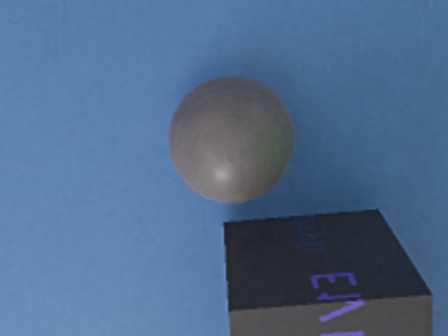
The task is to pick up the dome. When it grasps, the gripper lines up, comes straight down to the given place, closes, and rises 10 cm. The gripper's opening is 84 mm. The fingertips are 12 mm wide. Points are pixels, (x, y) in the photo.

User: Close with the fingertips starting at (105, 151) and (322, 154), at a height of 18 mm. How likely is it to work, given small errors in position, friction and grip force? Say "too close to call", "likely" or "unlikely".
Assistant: unlikely
